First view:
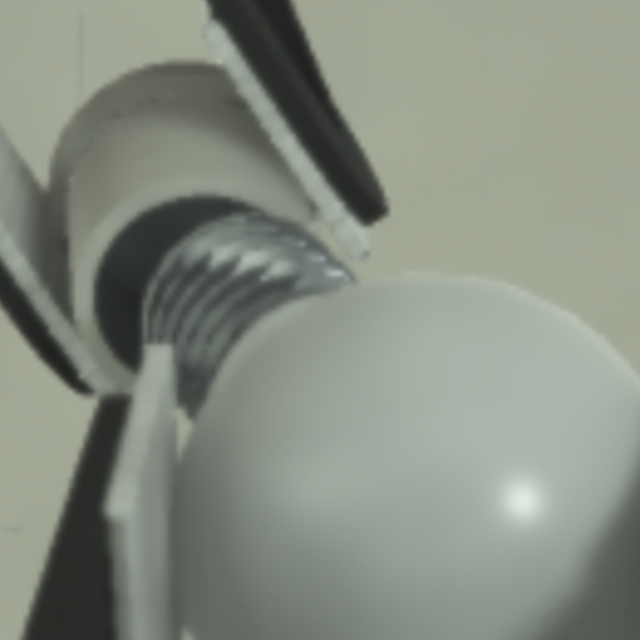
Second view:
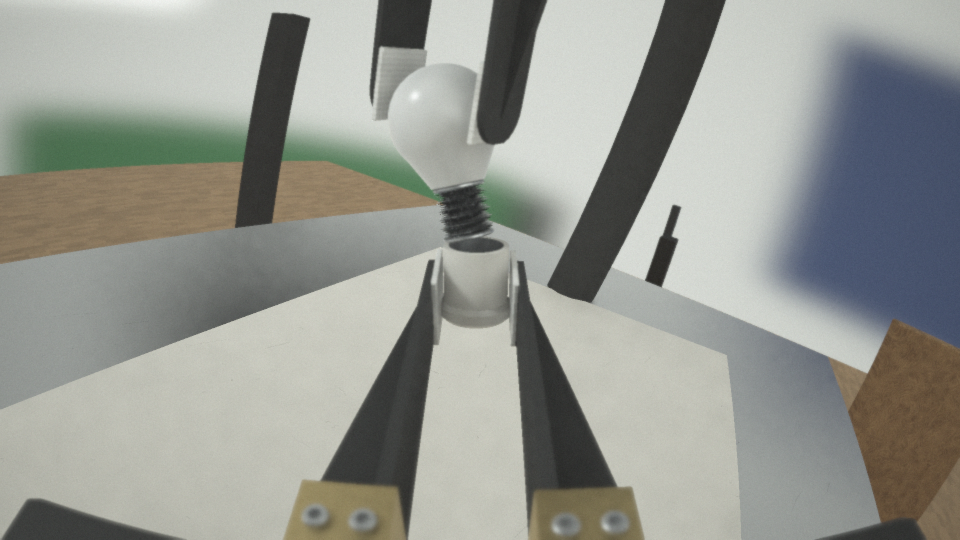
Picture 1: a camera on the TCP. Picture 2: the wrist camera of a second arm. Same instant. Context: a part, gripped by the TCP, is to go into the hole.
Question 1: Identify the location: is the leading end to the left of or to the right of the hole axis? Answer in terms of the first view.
right
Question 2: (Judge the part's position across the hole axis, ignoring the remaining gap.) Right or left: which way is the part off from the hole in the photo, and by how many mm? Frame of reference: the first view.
Right, 2.6 mm
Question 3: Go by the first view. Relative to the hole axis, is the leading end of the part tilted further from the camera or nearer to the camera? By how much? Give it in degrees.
3.0° nearer
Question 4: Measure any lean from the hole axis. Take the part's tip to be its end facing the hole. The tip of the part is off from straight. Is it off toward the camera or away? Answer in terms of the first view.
toward
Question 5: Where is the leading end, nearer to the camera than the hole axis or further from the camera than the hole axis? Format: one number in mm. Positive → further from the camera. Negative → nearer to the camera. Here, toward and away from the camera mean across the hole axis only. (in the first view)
0.5
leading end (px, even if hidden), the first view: (236, 306)
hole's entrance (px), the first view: (201, 295)
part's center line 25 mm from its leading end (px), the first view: (356, 447)
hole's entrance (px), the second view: (476, 244)
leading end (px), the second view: (469, 236)
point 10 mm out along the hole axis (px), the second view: (476, 213)
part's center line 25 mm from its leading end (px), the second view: (452, 159)
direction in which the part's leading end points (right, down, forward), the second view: [0.20, 0.96, 0.18]
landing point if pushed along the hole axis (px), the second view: (469, 243)
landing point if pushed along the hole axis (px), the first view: (234, 294)
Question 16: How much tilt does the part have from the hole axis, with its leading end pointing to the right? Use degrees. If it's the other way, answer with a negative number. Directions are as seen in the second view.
12.2
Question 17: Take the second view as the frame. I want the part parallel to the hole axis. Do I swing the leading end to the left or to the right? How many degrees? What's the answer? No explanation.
12.2° left
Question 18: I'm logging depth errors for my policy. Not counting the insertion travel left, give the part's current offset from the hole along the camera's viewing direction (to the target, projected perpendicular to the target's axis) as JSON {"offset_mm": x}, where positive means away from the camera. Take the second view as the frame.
{"offset_mm": 1.6}
